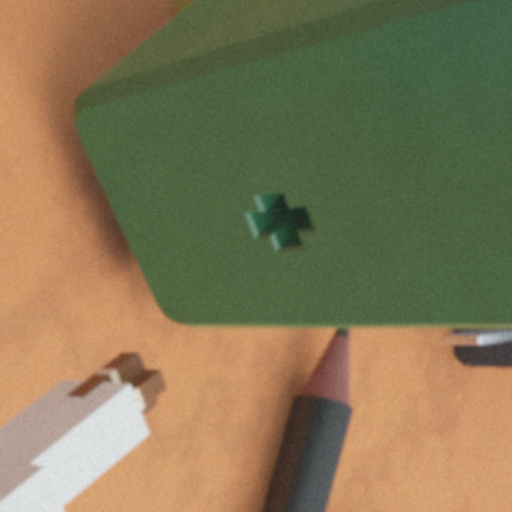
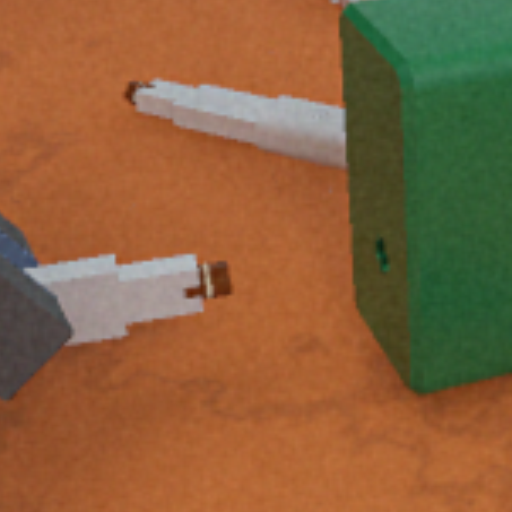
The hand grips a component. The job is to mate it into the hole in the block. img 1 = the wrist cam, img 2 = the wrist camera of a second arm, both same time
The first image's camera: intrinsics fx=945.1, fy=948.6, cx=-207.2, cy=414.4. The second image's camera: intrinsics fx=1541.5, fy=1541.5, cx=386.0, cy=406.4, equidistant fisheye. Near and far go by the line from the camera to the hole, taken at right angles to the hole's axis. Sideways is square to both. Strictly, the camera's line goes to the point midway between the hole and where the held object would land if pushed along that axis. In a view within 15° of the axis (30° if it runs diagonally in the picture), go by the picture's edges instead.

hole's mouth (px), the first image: (279, 222)
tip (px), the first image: (140, 377)
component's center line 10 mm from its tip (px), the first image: (77, 427)
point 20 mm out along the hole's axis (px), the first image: (178, 323)
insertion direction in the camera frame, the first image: [0.72, -0.61, 0.32]
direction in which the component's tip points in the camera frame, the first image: [0.77, -0.52, 0.36]
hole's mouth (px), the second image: (381, 255)
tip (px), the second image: (229, 277)
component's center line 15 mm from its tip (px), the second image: (148, 290)
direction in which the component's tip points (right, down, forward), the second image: [0.97, -0.16, 0.16]
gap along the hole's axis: 30 mm
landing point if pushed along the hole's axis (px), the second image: (381, 245)
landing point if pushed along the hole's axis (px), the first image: (296, 221)

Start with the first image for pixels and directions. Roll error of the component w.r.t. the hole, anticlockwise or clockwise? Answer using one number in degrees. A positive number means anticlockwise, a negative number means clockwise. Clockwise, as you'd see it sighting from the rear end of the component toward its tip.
0

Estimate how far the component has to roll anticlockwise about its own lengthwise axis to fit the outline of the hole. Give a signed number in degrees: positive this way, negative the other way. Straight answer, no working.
0

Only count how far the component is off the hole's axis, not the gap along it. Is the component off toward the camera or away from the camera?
toward the camera

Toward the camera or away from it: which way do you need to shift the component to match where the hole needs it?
Away

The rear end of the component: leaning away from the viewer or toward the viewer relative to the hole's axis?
toward

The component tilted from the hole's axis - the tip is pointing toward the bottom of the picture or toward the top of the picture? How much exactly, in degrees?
5° down

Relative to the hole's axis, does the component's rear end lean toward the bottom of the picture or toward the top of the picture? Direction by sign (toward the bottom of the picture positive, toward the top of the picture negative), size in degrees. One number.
-5
